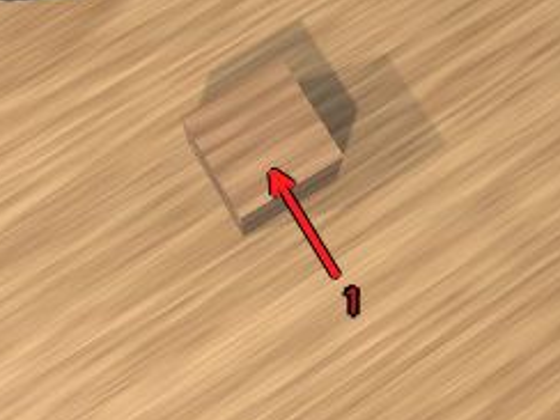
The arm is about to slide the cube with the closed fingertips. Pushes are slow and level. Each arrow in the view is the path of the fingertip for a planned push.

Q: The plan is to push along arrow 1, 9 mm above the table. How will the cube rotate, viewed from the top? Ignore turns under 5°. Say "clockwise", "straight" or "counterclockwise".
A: straight
